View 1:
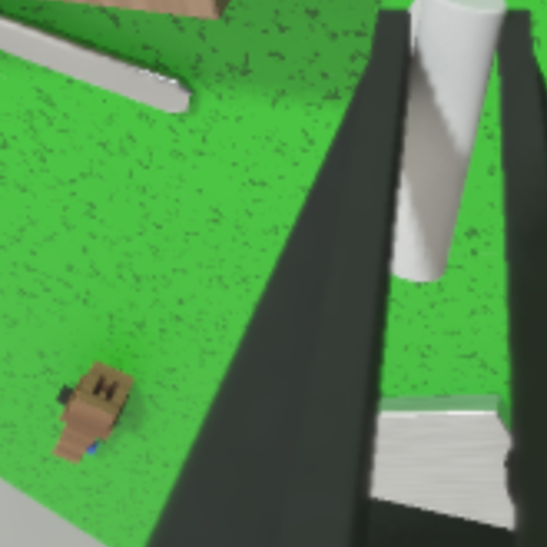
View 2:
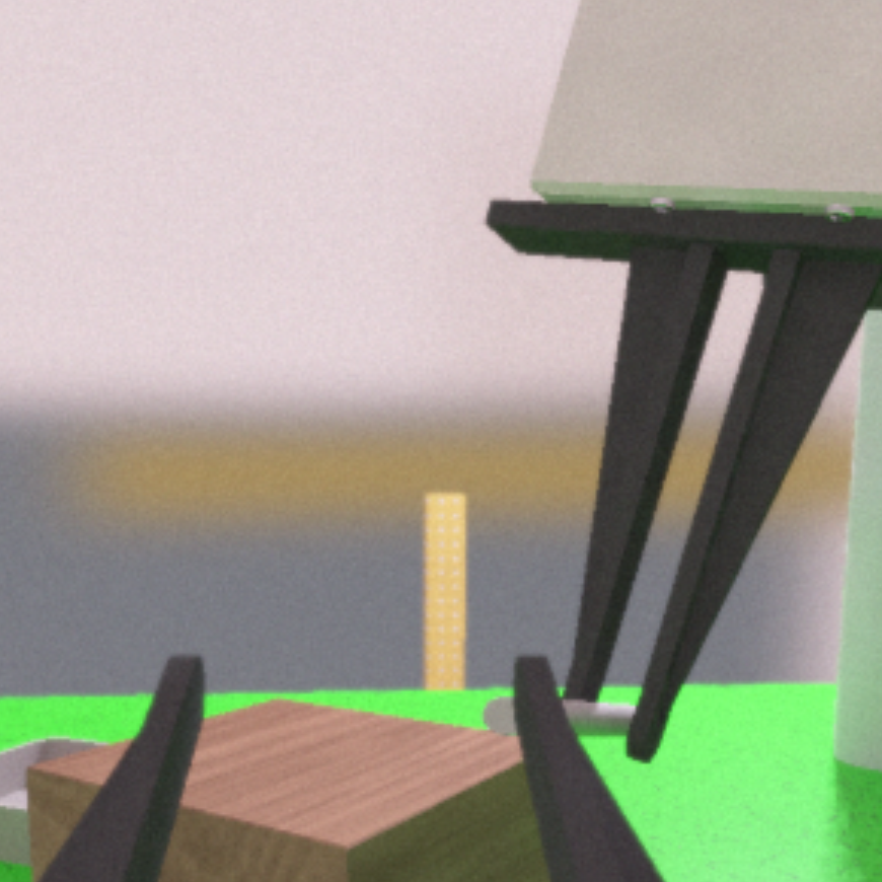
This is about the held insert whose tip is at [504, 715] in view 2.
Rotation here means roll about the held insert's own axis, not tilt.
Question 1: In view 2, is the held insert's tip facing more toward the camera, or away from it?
toward

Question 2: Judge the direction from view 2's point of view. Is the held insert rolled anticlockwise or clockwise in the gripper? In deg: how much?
16.3° anticlockwise

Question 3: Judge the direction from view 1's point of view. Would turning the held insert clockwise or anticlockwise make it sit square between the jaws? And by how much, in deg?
16.3° anticlockwise

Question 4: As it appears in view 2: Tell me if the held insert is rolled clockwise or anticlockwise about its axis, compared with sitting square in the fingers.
anticlockwise
